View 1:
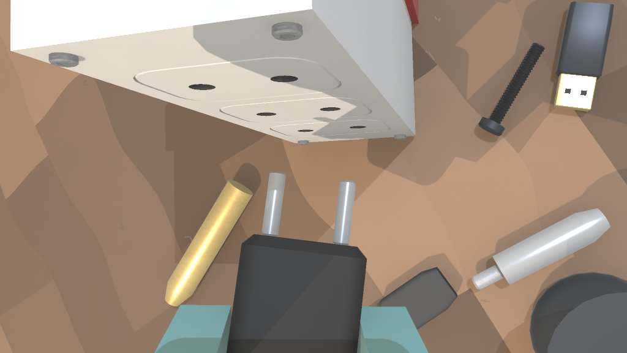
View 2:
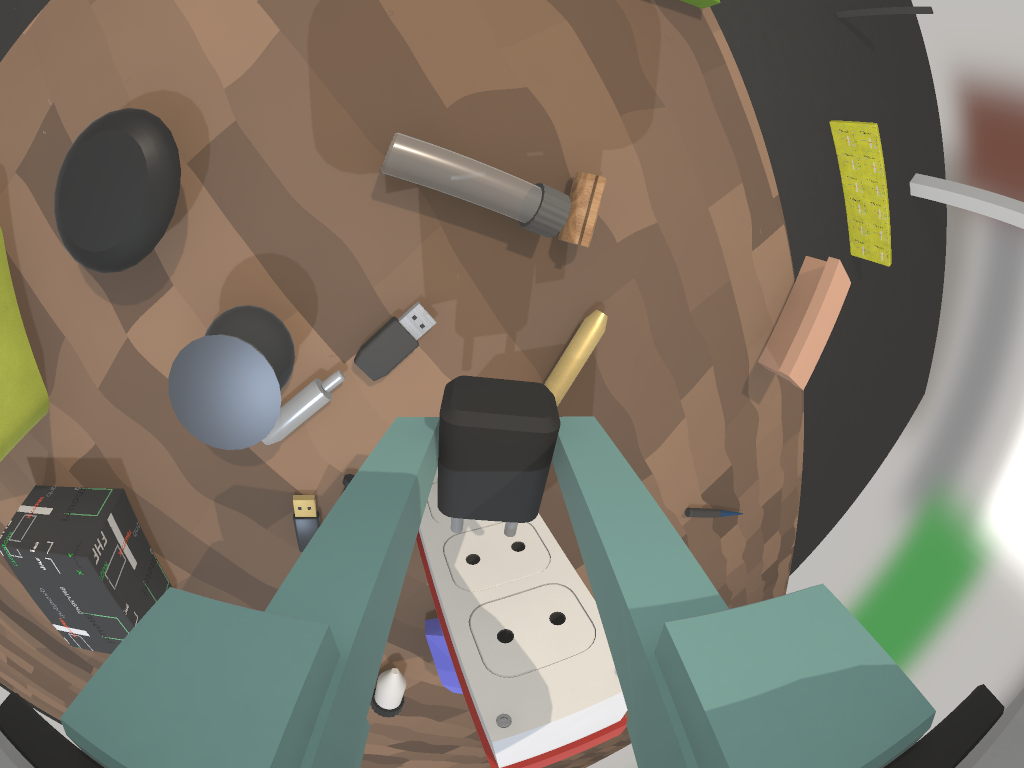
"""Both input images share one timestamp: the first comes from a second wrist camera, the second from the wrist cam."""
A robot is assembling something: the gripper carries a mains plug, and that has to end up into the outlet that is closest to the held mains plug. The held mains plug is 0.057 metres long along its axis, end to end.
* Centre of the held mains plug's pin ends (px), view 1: (313,176)
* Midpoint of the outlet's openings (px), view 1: (297,111)
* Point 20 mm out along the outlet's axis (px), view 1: (299,182)
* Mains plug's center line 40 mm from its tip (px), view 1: (294,328)
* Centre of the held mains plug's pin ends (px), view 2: (483,531)
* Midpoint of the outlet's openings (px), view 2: (495,553)
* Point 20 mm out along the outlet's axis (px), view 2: (493,518)
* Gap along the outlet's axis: 18.7 mm
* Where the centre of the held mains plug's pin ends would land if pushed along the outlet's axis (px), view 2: (486,563)
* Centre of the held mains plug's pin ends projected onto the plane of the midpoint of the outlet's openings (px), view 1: (311,107)
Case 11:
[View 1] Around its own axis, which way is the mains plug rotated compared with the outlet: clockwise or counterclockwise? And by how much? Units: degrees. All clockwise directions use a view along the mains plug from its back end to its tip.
Clockwise, 18.8°
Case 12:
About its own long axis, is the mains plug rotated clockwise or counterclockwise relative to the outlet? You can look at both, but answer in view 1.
Clockwise
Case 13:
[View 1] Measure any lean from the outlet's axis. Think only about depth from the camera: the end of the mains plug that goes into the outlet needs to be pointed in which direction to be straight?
Toward the camera
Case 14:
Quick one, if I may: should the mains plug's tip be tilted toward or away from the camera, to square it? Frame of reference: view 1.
Toward
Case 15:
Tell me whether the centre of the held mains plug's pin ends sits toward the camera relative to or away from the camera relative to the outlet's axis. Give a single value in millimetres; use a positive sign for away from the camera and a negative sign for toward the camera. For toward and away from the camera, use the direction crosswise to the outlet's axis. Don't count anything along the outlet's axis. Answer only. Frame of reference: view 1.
-5.5
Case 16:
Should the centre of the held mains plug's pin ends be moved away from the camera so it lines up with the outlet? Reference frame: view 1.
Yes
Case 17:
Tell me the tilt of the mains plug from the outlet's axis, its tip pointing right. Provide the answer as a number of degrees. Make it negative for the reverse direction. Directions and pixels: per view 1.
8.5
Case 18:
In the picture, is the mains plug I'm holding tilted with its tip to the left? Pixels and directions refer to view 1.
No
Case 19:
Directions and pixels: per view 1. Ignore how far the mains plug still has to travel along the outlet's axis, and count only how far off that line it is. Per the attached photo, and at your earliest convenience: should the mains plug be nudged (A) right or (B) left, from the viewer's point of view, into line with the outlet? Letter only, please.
B
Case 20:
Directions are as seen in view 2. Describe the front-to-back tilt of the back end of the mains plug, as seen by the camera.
Leaning toward the camera
